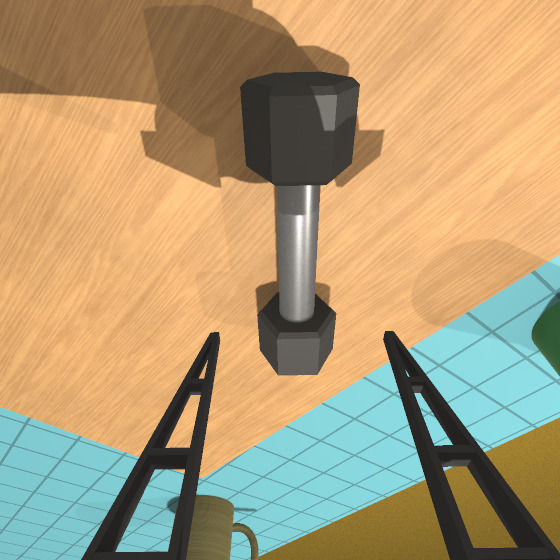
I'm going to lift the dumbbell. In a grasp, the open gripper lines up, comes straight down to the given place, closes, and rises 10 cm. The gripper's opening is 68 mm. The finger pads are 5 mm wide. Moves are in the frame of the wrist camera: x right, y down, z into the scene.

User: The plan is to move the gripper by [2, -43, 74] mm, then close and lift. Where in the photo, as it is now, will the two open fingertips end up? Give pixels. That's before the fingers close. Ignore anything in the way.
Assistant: [243, 247] and [353, 246]

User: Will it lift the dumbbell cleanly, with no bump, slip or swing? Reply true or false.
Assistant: true

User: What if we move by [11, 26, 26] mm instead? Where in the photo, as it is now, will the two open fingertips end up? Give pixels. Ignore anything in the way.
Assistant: [251, 381] and [391, 380]

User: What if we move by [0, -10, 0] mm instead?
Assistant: [219, 313] and [384, 311]

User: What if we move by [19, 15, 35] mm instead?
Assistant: [268, 354] and [401, 353]
